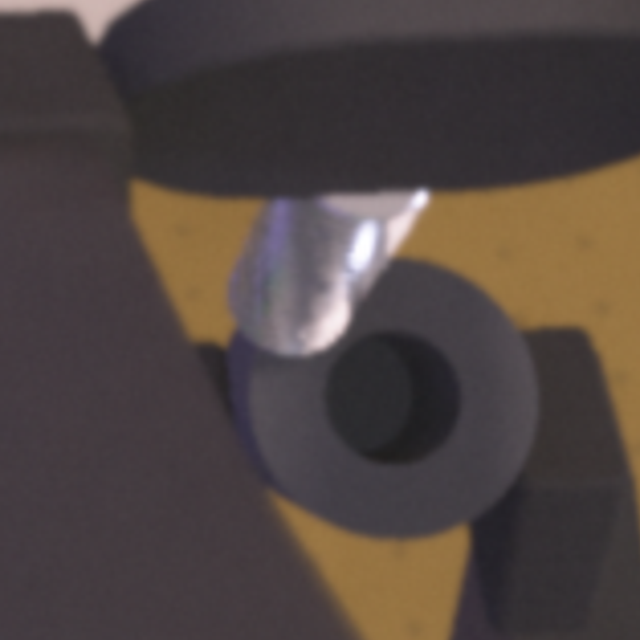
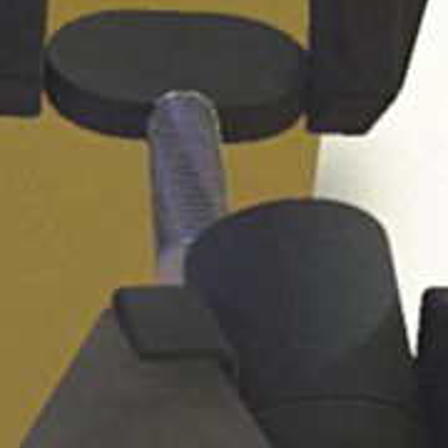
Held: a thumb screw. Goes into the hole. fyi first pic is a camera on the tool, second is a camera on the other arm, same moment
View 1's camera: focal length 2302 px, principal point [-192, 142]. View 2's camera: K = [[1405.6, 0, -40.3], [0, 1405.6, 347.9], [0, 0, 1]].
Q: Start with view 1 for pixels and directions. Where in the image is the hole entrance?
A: [392, 397]
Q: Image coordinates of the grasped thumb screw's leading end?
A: [287, 299]
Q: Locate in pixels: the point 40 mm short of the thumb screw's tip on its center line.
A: [419, 52]
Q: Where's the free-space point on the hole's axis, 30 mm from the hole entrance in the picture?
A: [486, 408]
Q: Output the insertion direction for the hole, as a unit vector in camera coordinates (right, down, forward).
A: [0.09, 0.09, 0.99]
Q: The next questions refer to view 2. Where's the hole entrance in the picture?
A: [285, 260]
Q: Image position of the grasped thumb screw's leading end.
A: [196, 272]
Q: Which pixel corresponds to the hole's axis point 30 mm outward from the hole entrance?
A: [248, 21]
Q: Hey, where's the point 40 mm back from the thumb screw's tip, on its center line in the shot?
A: [174, 57]
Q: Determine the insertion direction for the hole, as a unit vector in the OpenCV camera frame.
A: [0.00, 0.85, -0.53]
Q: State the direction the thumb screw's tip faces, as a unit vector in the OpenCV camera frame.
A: [-0.06, 0.67, -0.74]
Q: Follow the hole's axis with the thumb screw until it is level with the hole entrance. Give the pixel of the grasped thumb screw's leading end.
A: [200, 301]
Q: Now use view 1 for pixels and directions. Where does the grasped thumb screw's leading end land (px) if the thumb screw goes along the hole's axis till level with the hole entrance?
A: [281, 300]
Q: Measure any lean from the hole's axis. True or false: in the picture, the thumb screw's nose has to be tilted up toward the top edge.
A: True
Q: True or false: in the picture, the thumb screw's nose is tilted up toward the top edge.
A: False
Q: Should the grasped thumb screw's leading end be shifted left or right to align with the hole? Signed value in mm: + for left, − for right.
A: -7.0
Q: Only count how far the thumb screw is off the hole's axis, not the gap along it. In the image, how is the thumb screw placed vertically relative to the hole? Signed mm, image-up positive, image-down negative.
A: +6.3 mm
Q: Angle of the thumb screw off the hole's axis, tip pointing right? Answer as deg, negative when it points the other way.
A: -3
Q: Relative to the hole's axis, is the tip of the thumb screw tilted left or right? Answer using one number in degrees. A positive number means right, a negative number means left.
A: -3
